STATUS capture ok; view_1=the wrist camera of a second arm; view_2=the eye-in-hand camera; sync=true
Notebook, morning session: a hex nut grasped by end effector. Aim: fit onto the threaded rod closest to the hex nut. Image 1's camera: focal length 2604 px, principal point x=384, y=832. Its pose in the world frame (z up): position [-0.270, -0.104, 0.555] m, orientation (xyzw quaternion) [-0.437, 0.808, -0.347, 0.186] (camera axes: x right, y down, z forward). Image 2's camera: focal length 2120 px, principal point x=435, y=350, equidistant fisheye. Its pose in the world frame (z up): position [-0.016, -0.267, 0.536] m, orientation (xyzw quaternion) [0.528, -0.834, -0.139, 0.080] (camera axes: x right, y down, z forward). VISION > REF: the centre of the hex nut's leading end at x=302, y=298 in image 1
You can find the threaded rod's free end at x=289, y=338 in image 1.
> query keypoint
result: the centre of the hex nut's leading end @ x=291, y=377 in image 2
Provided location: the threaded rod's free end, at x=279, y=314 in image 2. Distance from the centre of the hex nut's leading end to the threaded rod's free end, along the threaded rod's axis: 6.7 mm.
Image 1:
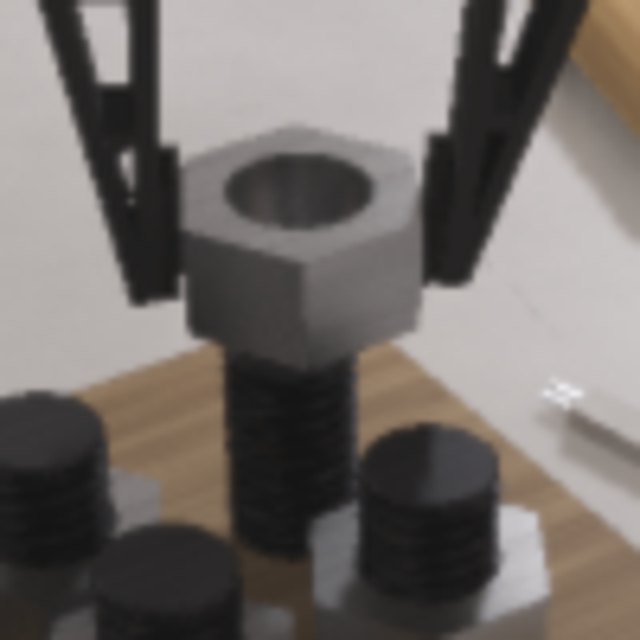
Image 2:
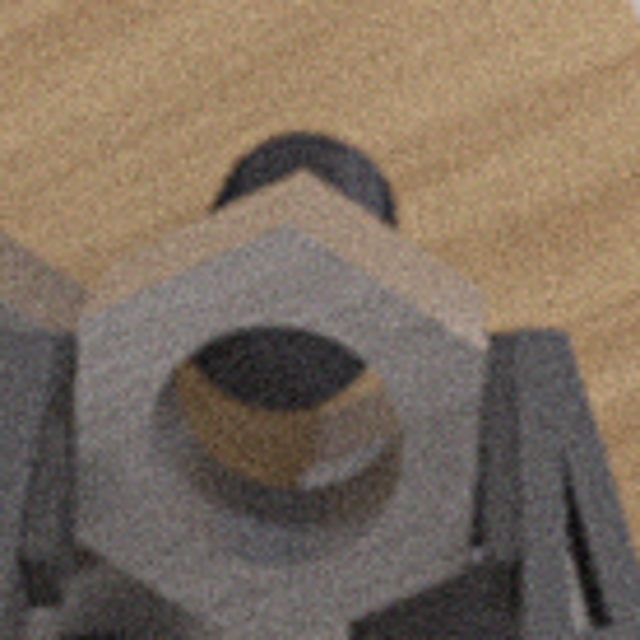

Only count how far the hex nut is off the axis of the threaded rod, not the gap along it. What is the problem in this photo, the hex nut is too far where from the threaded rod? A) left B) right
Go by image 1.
B
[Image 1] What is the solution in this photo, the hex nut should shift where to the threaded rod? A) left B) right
A
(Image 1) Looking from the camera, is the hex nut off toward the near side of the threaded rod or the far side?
Near side
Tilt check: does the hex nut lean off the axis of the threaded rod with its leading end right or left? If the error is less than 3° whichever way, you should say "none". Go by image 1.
none
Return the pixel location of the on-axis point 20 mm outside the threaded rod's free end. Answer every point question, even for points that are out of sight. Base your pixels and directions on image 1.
x=284, y=181
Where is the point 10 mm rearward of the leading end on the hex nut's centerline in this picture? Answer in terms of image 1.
x=300, y=219
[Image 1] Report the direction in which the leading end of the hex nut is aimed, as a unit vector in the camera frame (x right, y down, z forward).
[0.00, 0.72, 0.69]
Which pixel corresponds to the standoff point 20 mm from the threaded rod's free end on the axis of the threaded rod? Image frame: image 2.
x=253, y=409
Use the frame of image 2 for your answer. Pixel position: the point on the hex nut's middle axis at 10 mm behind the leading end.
x=279, y=428
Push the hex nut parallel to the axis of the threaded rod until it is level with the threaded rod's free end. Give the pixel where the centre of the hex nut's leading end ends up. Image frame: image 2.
x=298, y=347
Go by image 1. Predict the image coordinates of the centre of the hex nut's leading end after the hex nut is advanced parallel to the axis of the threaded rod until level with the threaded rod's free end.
x=303, y=349
